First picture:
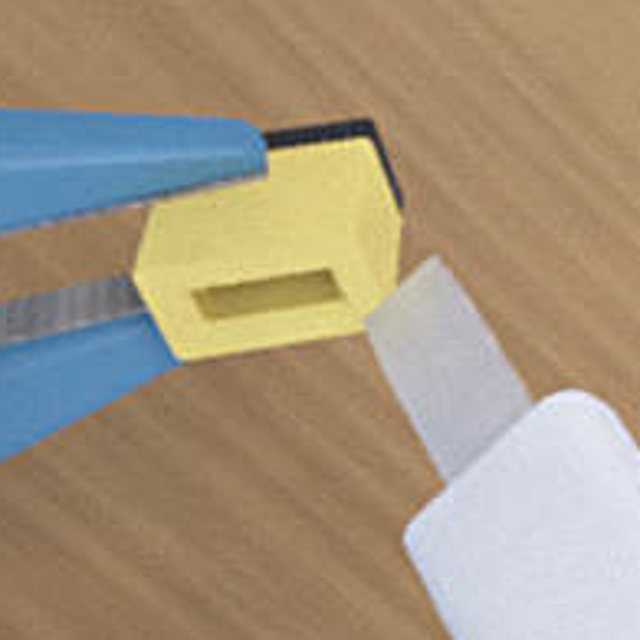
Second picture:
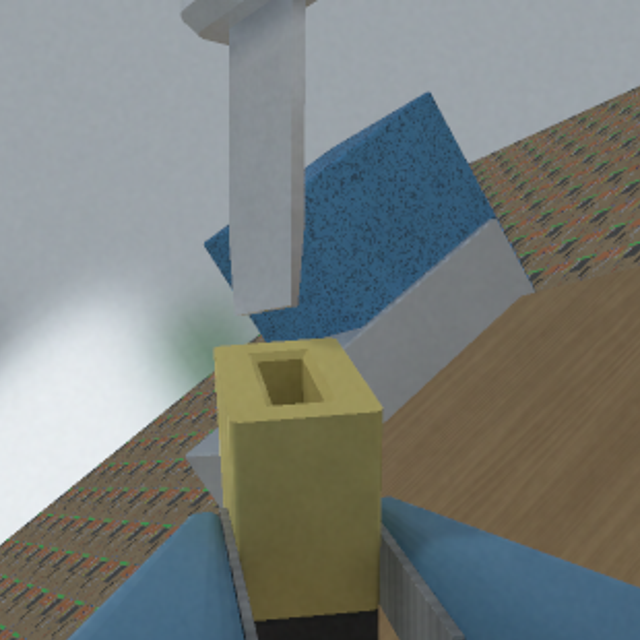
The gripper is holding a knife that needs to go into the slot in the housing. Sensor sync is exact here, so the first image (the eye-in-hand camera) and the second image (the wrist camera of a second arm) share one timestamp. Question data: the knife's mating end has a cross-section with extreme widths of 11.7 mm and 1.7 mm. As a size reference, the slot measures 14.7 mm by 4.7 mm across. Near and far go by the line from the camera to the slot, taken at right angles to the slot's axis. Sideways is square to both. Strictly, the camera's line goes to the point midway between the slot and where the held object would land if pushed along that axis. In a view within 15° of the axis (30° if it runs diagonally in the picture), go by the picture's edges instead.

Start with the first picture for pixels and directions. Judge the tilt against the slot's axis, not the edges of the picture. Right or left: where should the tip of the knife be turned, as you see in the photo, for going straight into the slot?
right

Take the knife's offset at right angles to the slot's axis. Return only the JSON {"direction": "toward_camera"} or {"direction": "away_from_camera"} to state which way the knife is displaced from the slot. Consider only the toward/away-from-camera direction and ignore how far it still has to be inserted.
{"direction": "toward_camera"}

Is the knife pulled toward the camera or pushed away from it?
pulled

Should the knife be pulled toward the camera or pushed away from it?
pushed

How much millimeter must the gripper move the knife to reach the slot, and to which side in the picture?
13.2 mm to the left

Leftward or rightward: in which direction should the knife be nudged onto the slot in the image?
Leftward

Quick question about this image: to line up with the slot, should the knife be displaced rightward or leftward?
It should be displaced leftward.

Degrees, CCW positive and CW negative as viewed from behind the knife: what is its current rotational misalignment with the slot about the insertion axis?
28°
